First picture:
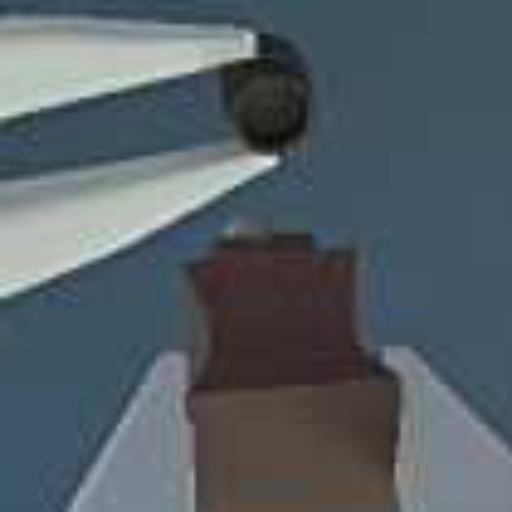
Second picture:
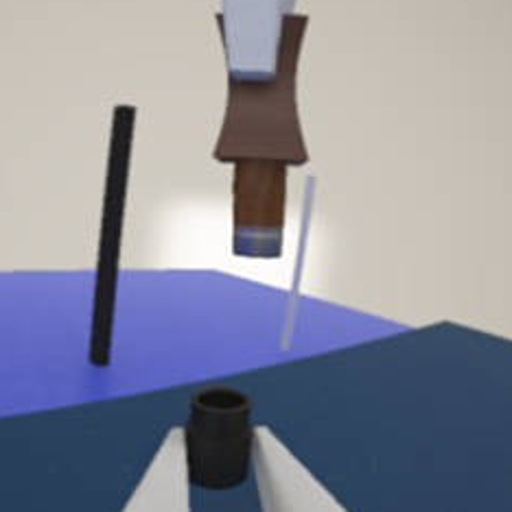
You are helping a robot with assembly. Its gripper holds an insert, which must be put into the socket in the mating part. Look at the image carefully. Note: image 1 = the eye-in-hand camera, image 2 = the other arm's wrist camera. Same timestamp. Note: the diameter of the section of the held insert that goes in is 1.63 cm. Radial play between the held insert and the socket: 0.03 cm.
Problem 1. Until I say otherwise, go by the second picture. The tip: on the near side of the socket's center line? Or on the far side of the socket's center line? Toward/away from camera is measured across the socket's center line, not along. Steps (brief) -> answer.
The second picture: tip at (256, 256), socket at (221, 398)
The first picture: tip at (258, 246), socket at (274, 116)
Let g be the gap along the axis, d the offset away from the second picture's camera, and s the offset to the right in the second picture
s ≈ 8.7 mm
In the second picture it looks 43.9 mm out along the axis: 0.91 g + 0.41 d - 0.01 s = 43.9
In the first picture it looks -10.2 mm across the axis (right is positive): 0.99 d - 0.17 s = -10.2
Solving: g = 52.3 mm, d = -8.8 mm
=> Near side
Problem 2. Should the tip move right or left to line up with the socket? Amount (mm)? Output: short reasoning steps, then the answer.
Tip at (256, 256), socket at (221, 398)
Gap along the axis ≈ 52.0 mm
Pushed straight in, it lands at (245, 410)
Its miss has a component of 25.3 px right
Scale that way ≈ 2.9 px/mm
Offset = 25.3 / 2.9 = 8.7 mm
=> Left, 8.7 mm
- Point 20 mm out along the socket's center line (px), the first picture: (282, 146)
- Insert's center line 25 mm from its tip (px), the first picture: (269, 307)
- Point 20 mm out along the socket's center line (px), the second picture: (224, 344)
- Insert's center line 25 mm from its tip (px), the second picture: (260, 175)
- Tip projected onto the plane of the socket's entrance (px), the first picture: (242, 152)
